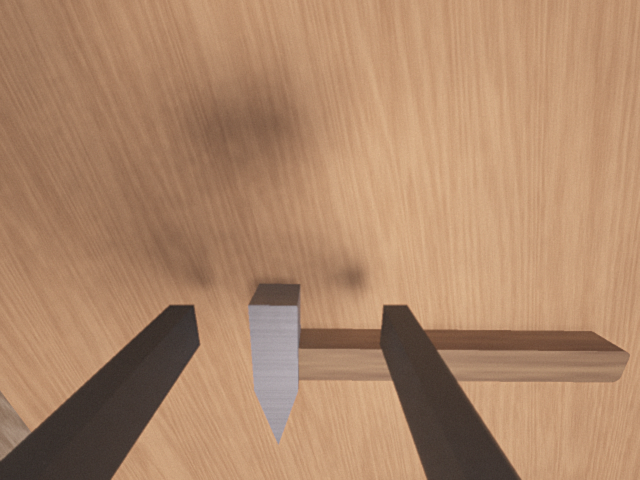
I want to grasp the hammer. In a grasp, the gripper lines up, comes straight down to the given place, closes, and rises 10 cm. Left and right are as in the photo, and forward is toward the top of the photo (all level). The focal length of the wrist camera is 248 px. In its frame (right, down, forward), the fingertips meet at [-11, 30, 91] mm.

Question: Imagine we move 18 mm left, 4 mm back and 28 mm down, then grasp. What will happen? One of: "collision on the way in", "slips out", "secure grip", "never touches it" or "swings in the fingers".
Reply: secure grip

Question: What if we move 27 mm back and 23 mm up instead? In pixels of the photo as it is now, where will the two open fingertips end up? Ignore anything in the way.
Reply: [178, 441] and [391, 440]

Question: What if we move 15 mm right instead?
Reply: [240, 322] and [420, 321]
